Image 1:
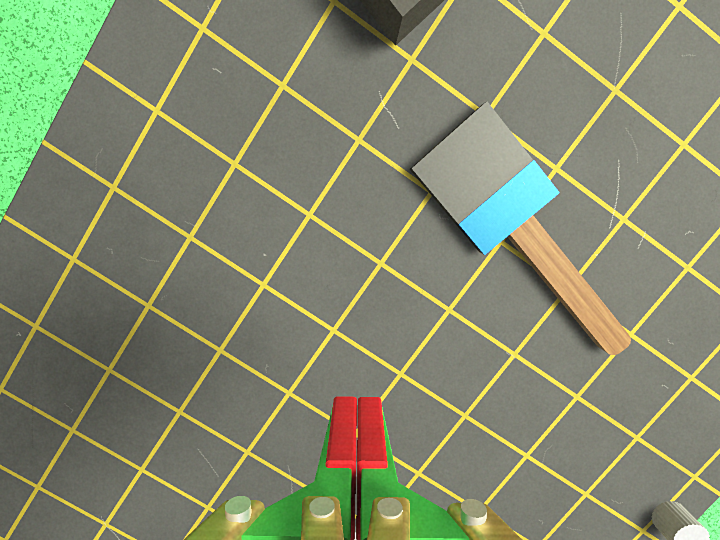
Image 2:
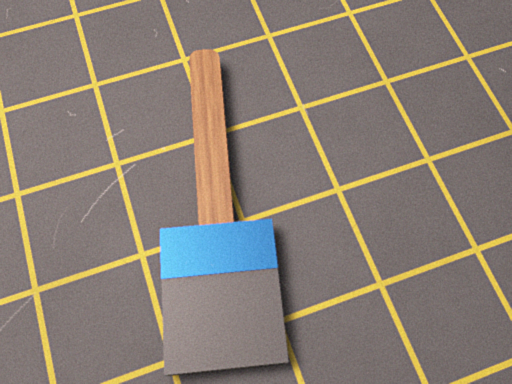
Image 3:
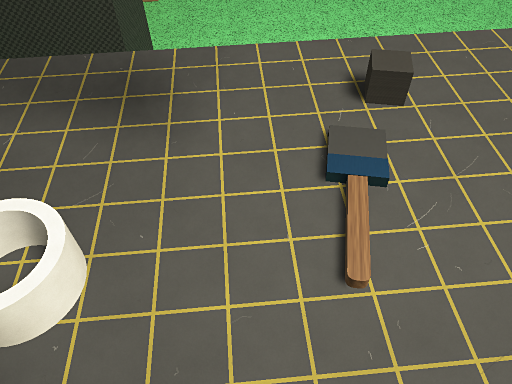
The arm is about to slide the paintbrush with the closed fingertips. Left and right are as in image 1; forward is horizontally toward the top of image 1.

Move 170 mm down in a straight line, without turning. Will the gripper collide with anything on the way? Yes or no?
Yes
